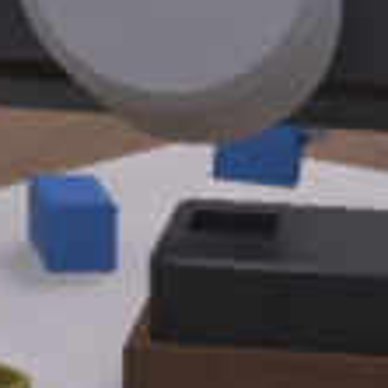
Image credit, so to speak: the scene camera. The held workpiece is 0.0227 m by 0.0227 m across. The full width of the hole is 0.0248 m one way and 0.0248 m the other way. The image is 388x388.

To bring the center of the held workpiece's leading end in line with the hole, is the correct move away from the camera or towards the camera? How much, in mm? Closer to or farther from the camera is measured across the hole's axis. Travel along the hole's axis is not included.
Can't tell exactly from this view: probably between 2.0 mm towards and 16.0 mm away. I'd look again from closer, or from another side.

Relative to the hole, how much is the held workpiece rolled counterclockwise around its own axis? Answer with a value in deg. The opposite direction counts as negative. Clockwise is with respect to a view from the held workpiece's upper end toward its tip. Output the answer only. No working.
-1

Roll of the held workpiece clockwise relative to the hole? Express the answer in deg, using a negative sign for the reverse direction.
1

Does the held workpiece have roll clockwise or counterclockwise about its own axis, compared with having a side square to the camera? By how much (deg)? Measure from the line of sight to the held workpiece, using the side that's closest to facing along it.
Clockwise, 5°

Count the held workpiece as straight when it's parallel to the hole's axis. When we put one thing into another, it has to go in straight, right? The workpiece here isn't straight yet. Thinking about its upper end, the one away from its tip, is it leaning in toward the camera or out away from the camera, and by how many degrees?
Out away from the camera, 5 degrees.

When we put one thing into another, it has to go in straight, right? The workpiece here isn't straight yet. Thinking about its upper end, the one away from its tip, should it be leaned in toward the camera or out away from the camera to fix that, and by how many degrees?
In toward the camera, 5 degrees.

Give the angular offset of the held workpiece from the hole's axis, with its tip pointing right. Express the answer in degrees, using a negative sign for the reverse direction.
-4

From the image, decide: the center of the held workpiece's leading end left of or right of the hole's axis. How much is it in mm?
Right, 5.8 mm
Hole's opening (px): (234, 221)
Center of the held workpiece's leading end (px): (256, 178)
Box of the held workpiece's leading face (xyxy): [210, 169, 300, 189]
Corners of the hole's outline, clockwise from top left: (194, 209), (282, 214), (275, 235), (184, 229)
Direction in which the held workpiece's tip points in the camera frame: [-0.12, 0.97, 0.22]
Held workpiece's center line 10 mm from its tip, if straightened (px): (257, 143)
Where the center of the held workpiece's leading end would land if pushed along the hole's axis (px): (255, 224)
